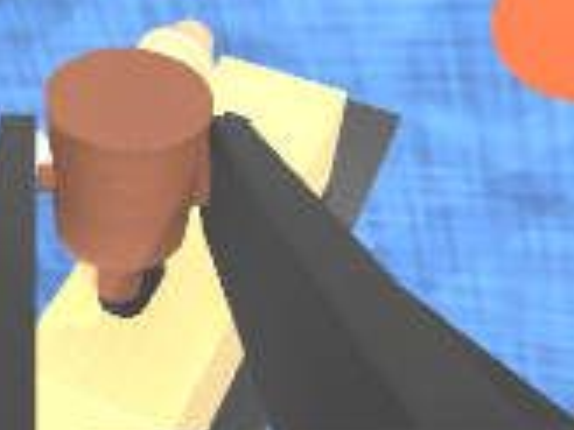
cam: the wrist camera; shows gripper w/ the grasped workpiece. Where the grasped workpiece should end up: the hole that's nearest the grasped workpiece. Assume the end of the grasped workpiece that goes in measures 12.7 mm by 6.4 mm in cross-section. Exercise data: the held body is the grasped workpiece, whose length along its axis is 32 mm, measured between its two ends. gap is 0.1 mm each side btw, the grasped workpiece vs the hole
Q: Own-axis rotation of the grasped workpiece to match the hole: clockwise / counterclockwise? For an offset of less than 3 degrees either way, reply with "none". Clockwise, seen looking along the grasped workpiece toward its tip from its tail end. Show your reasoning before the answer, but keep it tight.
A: Across its tip, its midline runs from (96, 272) to (137, 272)
Matched to the hole, that would run from (98, 265) to (135, 279)
So it's rolled about 29° counterclockwise
Final answer: clockwise
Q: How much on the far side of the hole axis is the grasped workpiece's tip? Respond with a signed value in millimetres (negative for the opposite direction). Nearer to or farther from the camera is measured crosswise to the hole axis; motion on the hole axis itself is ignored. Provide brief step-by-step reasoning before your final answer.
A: Tip at (117, 272), hole at (133, 283)
Gap along the axis ≈ 1.9 mm
Pushed straight in, it lands at (116, 280)
Its miss has a component of 2.2 px away from the camera
Scale that way ≈ 5.05 px/mm
Offset = 2.2 / 5.05 = 0.4 mm
Final answer: 0.4
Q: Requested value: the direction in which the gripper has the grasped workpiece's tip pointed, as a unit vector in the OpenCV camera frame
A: [-0.07, 0.81, 0.58]
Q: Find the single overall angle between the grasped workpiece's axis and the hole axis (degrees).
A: 4 degrees
